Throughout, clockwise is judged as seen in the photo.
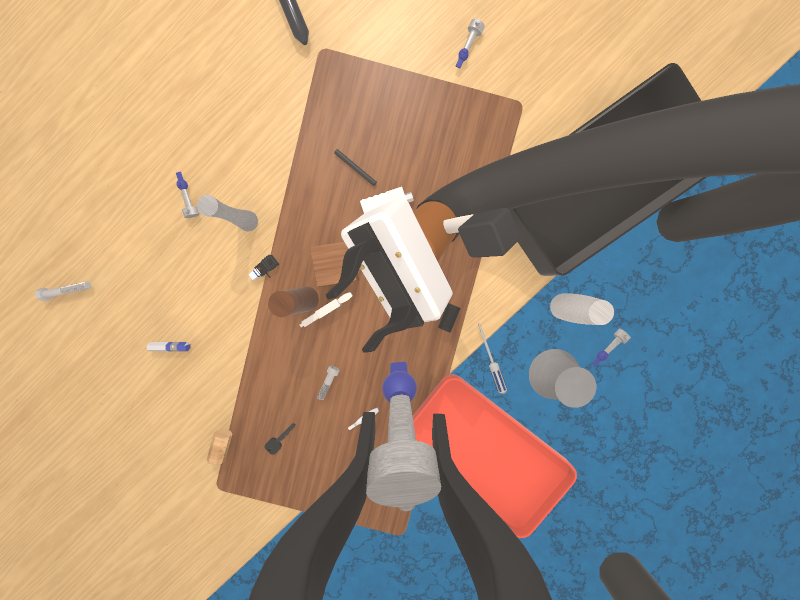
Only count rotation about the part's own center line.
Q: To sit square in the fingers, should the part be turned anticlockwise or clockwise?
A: Clockwise
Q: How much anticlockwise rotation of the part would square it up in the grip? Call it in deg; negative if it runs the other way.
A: -6.0
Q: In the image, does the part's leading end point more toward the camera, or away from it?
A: Away
